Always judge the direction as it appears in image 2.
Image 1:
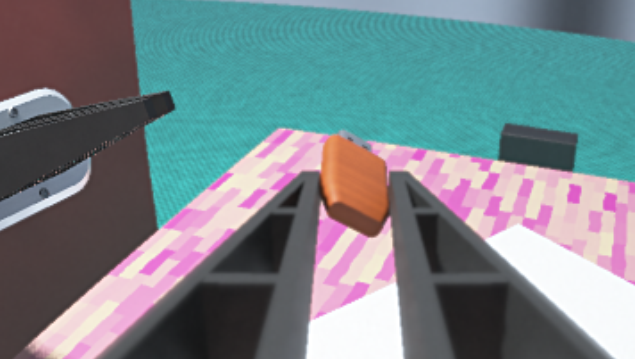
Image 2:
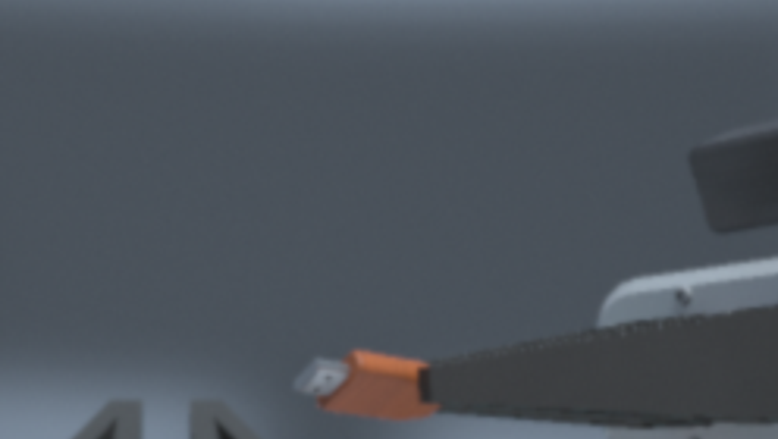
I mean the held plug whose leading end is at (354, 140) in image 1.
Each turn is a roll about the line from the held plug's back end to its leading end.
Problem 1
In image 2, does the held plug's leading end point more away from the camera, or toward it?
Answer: Toward
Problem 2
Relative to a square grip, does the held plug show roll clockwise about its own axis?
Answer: No
